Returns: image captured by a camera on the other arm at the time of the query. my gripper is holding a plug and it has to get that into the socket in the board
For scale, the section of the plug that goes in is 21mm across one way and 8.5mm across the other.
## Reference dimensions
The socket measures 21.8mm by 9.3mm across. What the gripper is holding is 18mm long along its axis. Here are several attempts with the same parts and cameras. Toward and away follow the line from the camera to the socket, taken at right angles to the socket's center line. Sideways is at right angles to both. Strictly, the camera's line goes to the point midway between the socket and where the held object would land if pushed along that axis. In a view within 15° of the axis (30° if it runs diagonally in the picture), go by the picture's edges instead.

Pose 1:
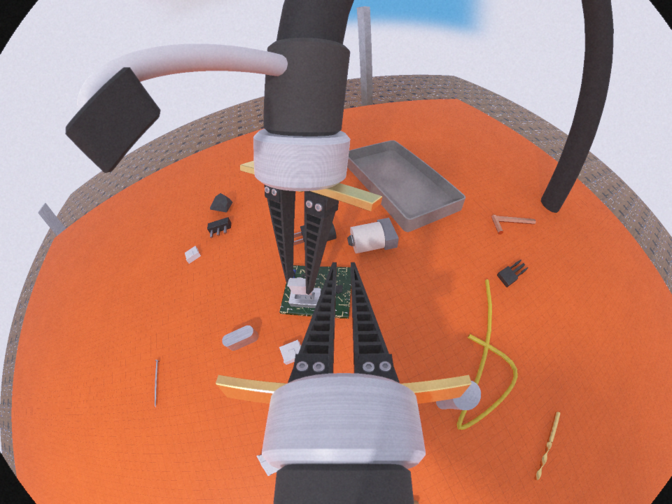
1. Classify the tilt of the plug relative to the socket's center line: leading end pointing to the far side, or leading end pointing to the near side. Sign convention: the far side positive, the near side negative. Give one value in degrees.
0
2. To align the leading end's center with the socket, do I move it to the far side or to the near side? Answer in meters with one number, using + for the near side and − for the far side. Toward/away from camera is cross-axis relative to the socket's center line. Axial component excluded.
-0.0002
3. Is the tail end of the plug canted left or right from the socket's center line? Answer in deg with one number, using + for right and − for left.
0
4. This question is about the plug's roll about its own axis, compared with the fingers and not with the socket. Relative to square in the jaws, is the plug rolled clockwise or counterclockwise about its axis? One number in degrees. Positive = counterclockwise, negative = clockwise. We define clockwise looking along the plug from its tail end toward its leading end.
26
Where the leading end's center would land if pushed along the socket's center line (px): (304,295)

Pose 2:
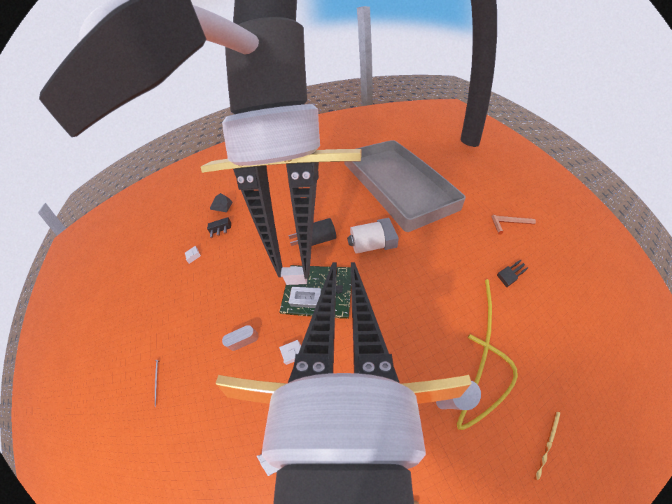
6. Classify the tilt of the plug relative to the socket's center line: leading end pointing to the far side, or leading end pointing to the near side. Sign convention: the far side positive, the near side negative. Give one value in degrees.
1
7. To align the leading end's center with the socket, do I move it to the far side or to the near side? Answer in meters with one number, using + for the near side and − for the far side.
0.0025
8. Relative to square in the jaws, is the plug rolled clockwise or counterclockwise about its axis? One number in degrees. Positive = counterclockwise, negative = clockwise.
6
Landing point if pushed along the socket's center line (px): (302,294)

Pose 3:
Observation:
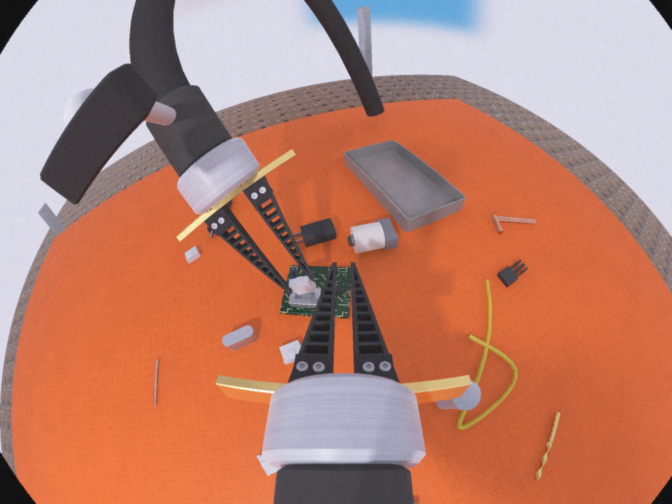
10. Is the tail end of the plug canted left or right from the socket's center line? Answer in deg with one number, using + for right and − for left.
-17
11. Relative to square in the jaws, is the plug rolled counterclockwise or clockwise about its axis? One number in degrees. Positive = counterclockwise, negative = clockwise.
-24
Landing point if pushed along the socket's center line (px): (309,295)

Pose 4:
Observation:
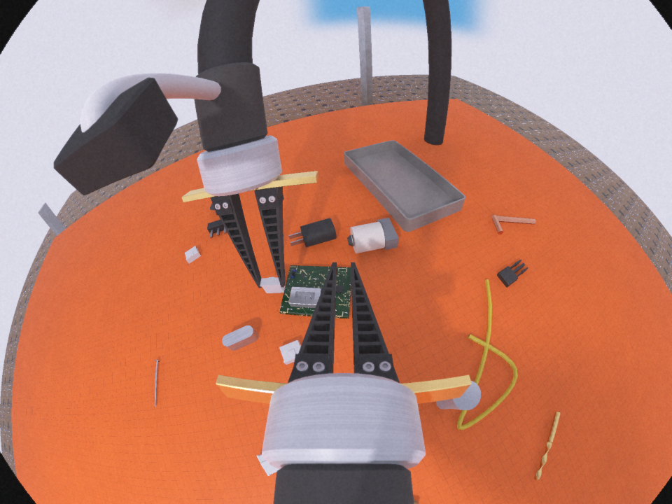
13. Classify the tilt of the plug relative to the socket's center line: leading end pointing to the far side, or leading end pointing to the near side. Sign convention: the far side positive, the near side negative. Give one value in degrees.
-1
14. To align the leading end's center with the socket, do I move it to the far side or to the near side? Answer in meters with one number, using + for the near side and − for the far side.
0.0219
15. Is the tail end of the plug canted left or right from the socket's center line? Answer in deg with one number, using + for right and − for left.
-1
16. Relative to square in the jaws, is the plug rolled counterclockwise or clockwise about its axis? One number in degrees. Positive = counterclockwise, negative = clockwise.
0
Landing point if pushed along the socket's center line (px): (276,291)

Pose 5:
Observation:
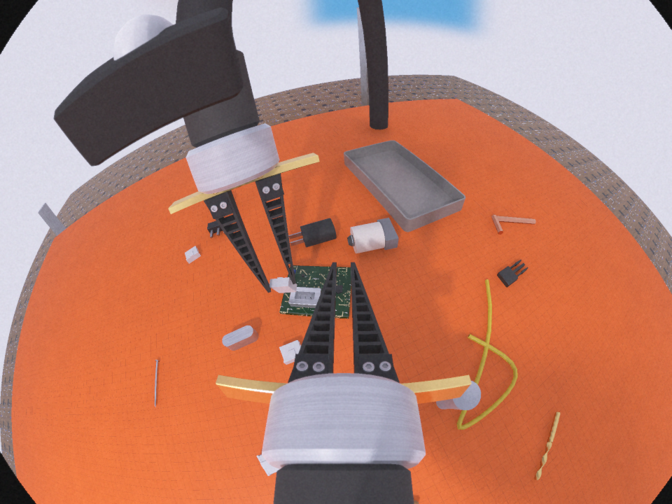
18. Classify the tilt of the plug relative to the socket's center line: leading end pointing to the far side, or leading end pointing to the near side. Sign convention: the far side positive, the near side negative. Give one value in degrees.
0
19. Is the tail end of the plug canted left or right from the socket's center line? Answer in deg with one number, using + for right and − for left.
-18
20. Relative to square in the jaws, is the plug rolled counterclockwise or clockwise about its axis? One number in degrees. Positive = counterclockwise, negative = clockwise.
-24
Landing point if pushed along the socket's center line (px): (291,296)

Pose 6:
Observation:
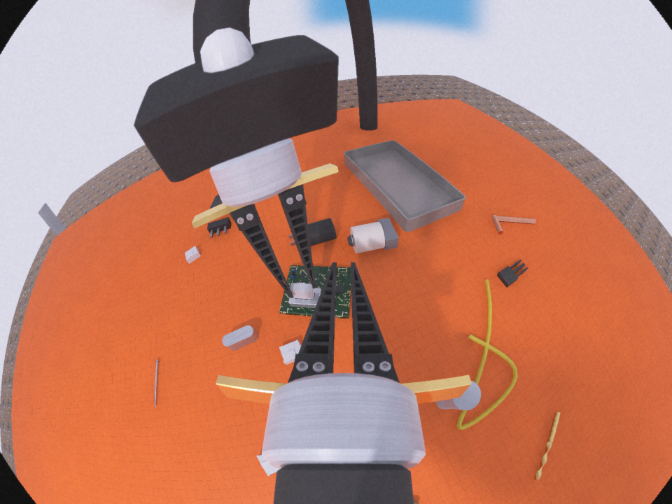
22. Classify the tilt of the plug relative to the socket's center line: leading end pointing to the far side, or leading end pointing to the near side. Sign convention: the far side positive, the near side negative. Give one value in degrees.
0
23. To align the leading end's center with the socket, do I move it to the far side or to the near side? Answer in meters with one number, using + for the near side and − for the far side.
0.0001
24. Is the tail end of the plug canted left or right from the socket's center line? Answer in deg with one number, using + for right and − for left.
0
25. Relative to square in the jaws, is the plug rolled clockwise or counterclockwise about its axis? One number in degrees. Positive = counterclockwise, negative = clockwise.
-30
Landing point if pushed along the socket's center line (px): (304,295)

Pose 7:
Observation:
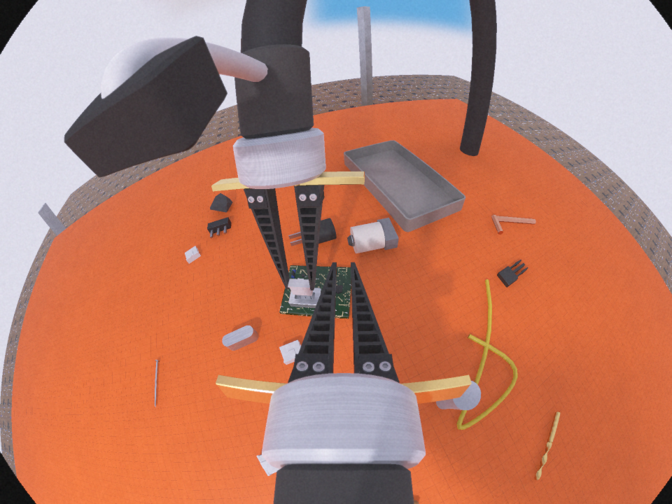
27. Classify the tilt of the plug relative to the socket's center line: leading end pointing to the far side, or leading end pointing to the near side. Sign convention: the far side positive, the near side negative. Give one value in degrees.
0
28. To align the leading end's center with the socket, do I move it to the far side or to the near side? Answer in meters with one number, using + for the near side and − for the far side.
0.0000
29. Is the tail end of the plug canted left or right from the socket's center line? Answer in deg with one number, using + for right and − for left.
0
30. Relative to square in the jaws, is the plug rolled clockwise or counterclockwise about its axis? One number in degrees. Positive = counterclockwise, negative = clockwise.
0
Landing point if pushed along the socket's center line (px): (304,295)

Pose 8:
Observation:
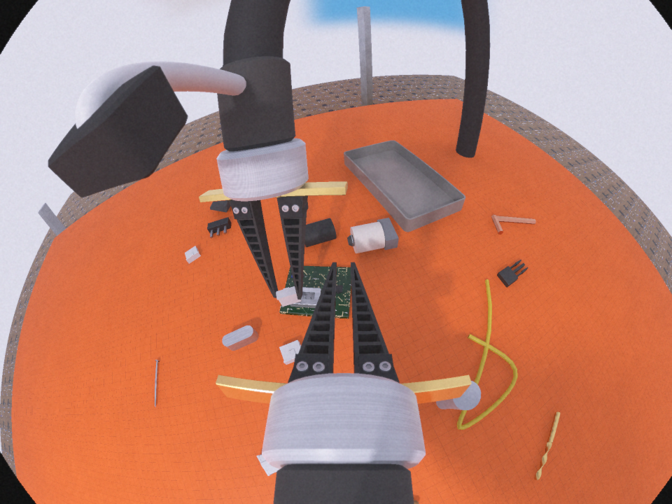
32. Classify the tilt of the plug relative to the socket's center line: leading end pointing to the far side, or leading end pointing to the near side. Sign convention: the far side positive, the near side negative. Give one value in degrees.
-1
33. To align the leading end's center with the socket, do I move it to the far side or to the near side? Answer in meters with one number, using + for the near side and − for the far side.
-0.0011
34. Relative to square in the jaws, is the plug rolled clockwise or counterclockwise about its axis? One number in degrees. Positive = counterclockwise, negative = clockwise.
22
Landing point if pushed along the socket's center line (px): (292,302)
